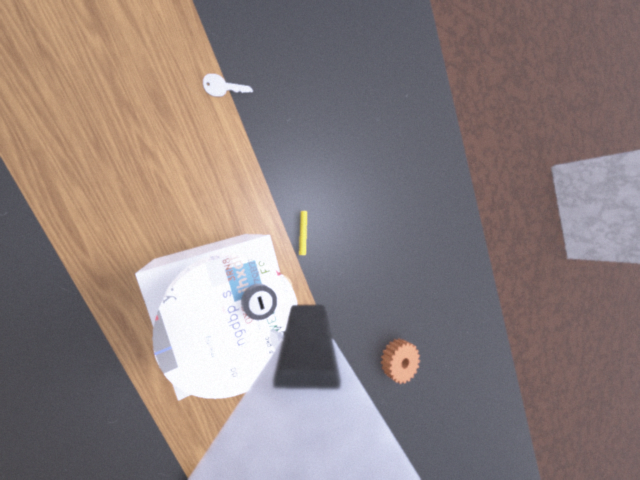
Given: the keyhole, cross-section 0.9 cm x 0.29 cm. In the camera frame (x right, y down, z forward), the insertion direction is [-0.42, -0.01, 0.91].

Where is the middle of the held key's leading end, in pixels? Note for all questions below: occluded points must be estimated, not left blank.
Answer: (271, 332)
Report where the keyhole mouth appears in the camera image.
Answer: (260, 303)
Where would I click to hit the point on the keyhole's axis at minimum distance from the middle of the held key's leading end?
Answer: (283, 325)
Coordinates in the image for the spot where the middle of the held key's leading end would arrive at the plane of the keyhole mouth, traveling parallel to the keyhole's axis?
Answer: (251, 307)
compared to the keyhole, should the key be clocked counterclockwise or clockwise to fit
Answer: counterclockwise
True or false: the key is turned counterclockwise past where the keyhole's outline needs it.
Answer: False
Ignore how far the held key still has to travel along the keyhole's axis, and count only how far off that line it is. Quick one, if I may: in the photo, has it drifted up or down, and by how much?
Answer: Down, 2 mm
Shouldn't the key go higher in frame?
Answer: Yes
